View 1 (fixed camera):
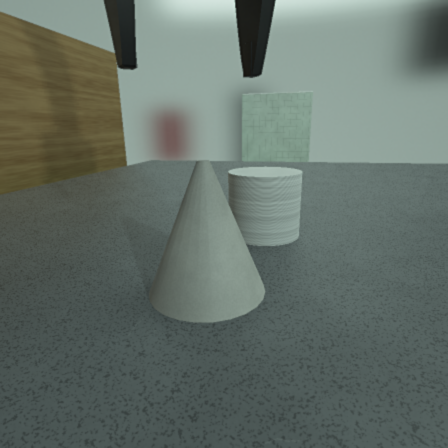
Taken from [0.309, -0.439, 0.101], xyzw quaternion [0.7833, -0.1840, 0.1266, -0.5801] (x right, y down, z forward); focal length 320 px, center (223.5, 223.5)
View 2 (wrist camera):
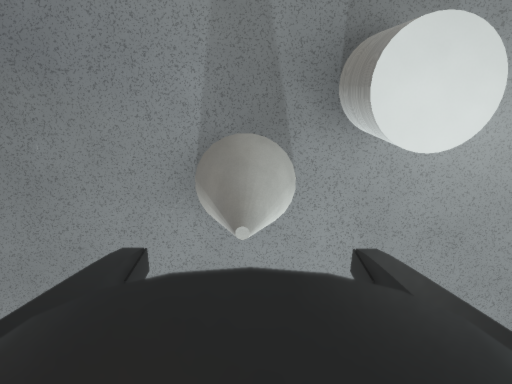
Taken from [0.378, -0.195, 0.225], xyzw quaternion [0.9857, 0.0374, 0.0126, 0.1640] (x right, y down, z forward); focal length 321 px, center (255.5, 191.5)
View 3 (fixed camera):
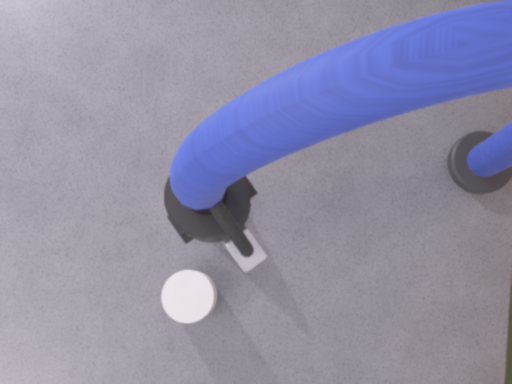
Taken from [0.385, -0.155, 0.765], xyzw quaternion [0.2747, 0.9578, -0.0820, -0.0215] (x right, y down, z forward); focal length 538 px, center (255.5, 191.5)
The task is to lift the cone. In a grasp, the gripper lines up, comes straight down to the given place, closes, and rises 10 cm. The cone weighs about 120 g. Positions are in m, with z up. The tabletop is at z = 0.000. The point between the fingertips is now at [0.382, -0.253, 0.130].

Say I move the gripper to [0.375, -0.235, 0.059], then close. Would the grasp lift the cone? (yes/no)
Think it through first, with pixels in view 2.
Open fingertips: [174, 160] and [305, 161]
Their height above the table: 0.059 m
Way in: clear.
Between the pads: nothing. They close 0.014 m to the side of it.
Answer: no
